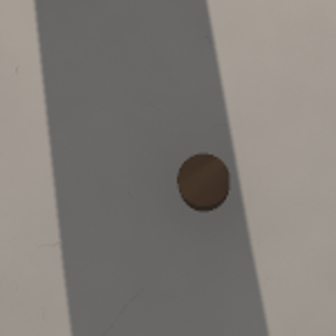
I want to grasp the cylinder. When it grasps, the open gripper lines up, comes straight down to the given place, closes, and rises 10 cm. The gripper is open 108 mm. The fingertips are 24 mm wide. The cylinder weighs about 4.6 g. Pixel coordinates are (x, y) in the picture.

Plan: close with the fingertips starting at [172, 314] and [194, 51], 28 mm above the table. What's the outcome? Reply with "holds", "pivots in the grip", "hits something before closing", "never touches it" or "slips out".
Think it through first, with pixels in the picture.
Way in: clear.
Between the pads: nothing. They close 7 mm short of it.
Answer: never touches it
